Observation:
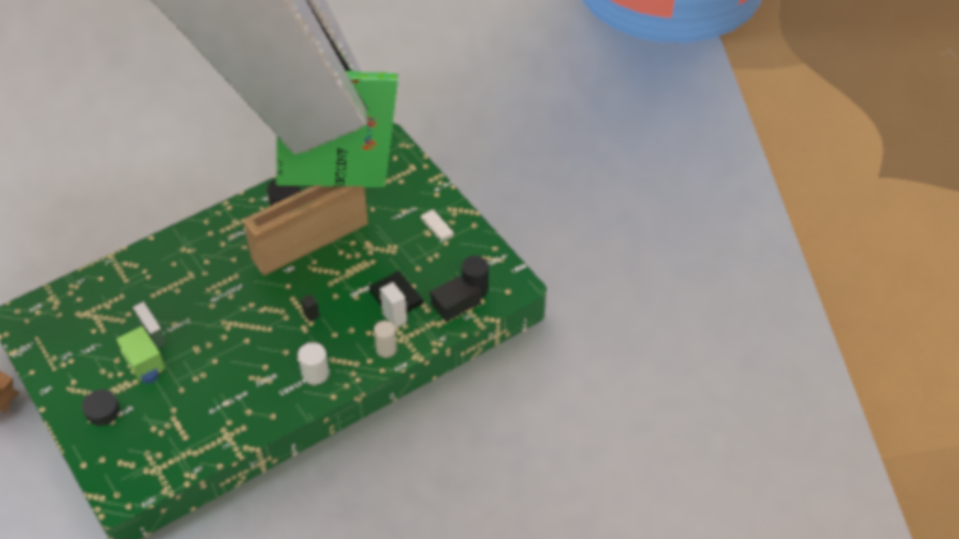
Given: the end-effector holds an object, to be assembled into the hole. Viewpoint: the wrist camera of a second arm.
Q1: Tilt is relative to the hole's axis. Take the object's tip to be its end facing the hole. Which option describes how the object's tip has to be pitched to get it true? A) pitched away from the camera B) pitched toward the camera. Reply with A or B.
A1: B
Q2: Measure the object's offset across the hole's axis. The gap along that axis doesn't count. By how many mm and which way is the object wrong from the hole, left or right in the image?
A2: 6.5 mm right
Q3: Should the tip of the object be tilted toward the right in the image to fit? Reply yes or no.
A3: yes
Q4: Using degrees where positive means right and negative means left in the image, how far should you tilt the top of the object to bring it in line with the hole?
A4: -8°
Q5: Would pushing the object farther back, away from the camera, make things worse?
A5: Yes
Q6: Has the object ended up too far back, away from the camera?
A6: Yes
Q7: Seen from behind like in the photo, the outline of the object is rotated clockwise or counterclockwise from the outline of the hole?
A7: clockwise
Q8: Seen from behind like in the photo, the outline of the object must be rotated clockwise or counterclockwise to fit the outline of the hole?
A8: counterclockwise
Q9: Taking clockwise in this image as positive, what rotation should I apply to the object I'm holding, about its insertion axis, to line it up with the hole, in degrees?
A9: -28°
